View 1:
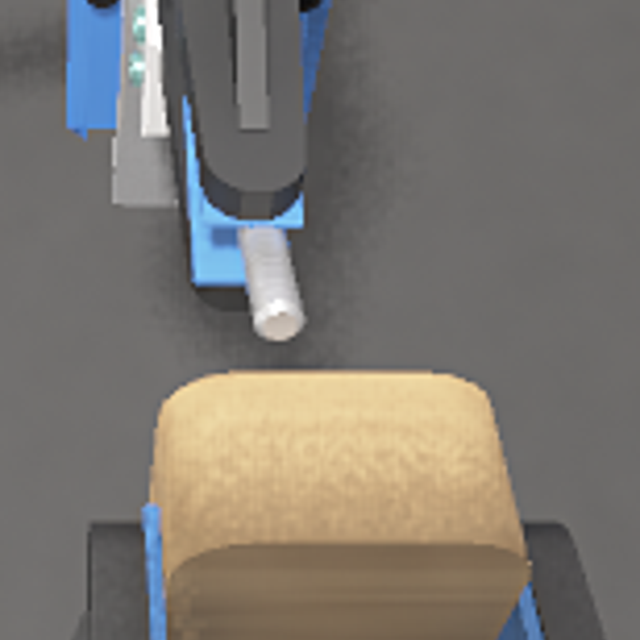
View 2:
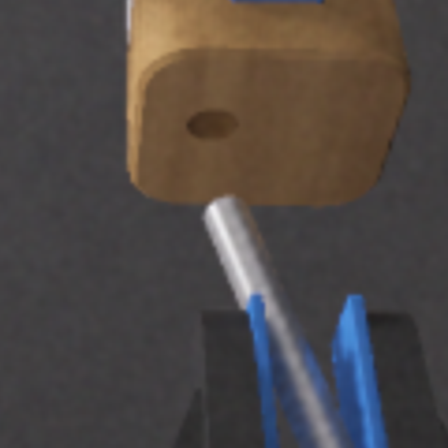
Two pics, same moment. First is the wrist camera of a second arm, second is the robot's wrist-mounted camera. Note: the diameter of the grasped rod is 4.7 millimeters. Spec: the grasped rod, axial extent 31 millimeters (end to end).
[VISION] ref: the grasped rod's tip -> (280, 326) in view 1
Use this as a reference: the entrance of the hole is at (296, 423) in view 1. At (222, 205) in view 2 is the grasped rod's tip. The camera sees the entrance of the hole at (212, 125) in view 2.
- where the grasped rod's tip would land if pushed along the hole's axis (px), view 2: (215, 124)
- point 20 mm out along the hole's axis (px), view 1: (273, 247)
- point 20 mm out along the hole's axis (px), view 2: (226, 285)
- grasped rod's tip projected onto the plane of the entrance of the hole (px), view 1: (293, 425)
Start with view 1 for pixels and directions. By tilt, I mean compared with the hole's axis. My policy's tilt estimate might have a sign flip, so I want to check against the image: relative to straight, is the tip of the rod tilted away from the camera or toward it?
The tip is tilted toward the camera.
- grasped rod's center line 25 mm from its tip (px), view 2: (318, 427)
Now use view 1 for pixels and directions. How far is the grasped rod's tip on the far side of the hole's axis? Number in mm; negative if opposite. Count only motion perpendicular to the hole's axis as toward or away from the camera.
0
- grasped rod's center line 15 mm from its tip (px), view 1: (261, 236)
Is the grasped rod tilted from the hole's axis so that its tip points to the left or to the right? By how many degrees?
right, 3°
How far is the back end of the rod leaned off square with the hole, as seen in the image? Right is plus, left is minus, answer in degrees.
-3°
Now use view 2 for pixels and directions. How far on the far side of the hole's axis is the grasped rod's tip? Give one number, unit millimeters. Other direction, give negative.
0
